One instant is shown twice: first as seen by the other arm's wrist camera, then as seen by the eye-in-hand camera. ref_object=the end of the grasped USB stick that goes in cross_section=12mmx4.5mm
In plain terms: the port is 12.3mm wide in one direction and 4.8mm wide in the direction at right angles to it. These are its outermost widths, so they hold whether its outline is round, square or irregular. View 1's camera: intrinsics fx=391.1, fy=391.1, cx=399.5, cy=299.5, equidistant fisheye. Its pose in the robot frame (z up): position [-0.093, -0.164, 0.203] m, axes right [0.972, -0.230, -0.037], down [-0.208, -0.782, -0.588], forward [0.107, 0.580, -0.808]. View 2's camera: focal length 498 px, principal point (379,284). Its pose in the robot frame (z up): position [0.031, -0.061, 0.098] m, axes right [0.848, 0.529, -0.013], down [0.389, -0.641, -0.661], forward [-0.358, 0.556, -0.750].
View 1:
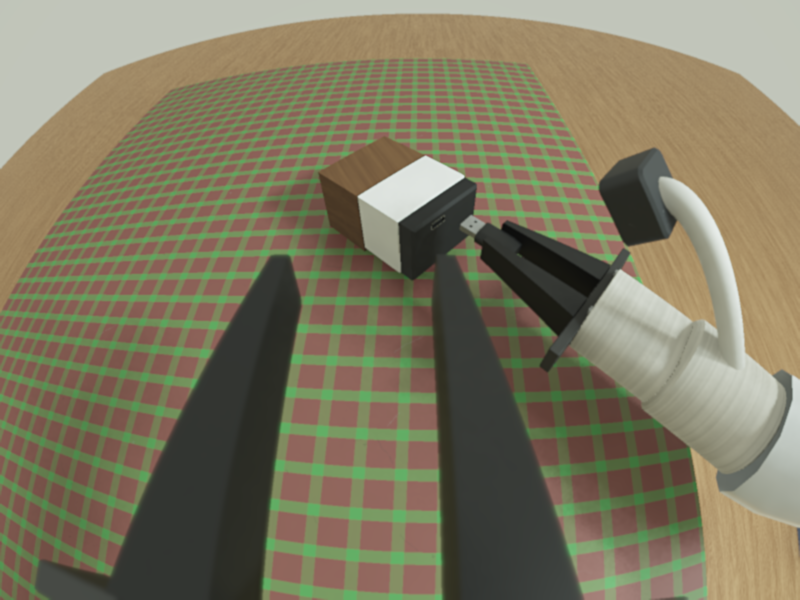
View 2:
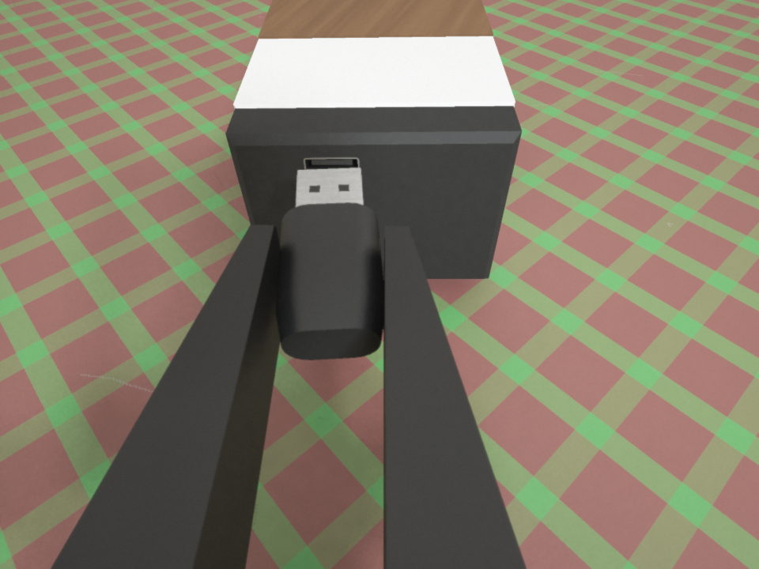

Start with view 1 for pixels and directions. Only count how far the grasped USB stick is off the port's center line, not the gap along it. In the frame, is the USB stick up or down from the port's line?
It's up from the line in the frame.
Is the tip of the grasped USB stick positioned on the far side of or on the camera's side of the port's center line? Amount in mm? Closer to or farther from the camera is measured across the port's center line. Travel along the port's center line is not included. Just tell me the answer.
Camera's side, 7.6 mm
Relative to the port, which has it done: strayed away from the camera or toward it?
toward
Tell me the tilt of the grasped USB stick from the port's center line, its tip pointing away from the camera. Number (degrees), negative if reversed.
-6
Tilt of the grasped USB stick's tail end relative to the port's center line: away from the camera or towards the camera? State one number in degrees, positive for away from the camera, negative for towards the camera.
6
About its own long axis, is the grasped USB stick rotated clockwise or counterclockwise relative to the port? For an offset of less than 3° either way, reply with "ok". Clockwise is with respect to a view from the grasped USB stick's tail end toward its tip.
ok
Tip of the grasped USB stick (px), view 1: (465,222)
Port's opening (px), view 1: (438,222)
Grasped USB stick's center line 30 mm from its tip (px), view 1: (505,247)
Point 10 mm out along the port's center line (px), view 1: (449,229)
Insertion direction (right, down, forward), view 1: [-0.71, -0.56, 0.44]
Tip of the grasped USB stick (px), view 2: (329,177)
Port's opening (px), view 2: (332,167)
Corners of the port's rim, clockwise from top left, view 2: (304,159), (357,158), (358,175), (307,176)
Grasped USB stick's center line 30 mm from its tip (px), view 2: (331,305)
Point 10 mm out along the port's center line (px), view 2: (329,194)
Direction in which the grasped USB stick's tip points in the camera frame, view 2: [-0.07, -0.79, 0.61]
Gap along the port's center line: 19.9 mm
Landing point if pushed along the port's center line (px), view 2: (336,122)
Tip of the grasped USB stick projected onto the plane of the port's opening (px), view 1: (440,207)
